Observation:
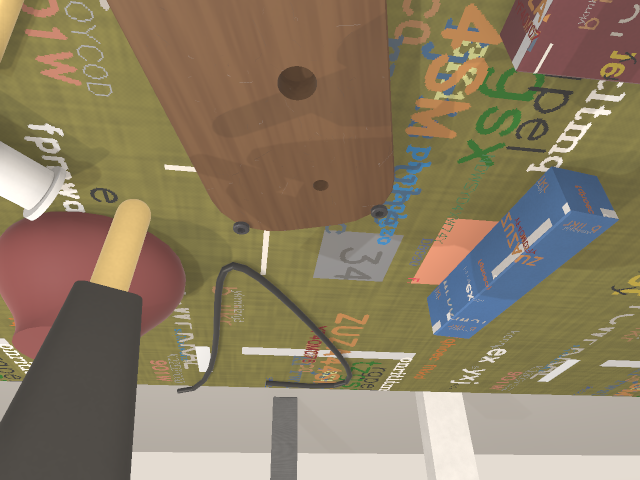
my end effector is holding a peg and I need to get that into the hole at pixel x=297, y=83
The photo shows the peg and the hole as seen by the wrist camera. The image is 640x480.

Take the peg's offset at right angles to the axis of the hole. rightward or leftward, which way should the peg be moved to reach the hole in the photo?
rightward

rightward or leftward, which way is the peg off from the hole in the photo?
leftward

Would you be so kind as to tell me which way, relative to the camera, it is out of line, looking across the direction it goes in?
Away from the camera

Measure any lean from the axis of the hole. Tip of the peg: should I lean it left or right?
Left.

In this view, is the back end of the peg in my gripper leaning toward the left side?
Yes

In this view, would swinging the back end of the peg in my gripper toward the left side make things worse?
Yes
